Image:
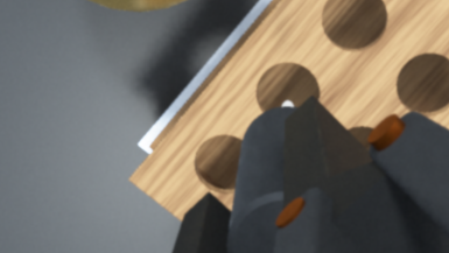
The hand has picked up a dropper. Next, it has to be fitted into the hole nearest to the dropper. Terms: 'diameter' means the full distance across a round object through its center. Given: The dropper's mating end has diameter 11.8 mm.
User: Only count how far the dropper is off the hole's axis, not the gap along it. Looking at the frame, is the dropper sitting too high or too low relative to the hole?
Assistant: Too high

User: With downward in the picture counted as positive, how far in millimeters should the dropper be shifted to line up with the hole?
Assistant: +1.1 mm

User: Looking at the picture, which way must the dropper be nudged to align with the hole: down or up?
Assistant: Down
